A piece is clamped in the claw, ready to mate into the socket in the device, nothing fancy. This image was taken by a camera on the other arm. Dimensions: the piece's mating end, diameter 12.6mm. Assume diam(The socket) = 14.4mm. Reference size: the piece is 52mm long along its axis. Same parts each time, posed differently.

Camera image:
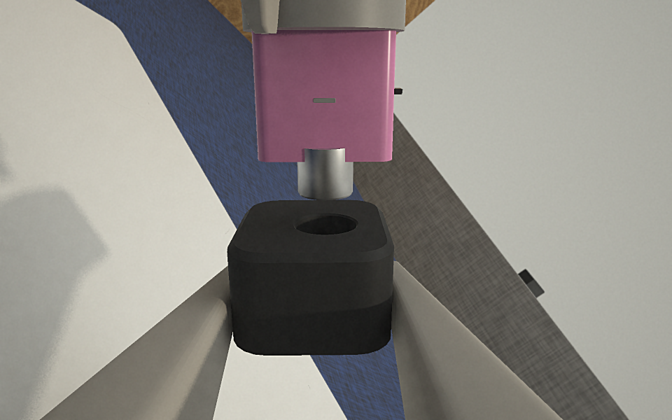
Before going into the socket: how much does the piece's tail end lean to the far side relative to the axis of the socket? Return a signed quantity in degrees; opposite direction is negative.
0

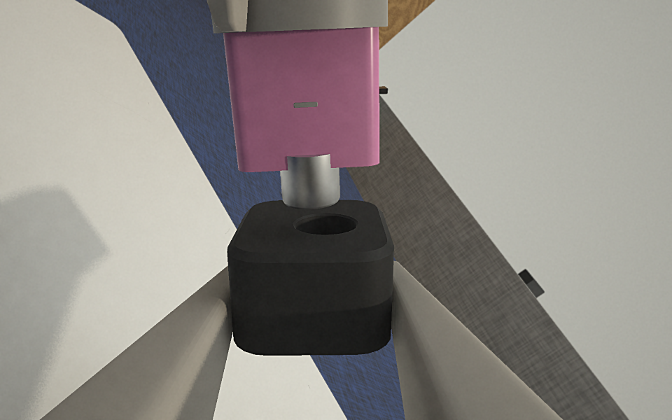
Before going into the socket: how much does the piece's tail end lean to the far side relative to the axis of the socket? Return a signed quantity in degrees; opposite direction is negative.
-3

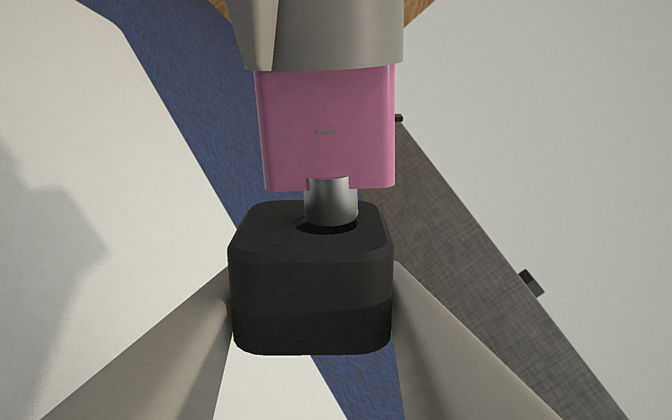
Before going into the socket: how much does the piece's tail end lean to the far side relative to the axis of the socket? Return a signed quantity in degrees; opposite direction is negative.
-3

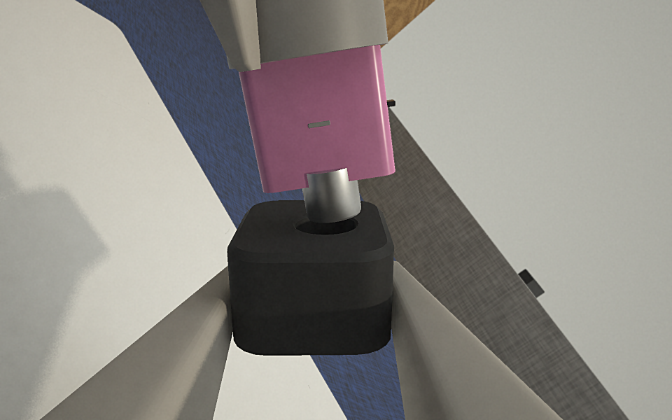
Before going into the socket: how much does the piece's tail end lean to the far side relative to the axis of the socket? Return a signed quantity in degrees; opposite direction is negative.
1

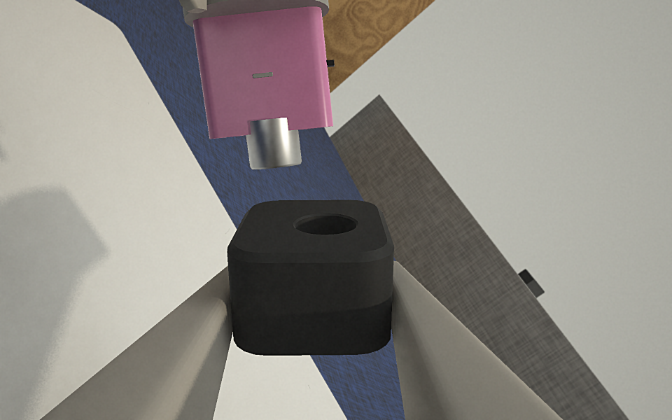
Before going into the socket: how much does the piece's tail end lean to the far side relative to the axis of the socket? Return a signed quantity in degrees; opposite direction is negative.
9
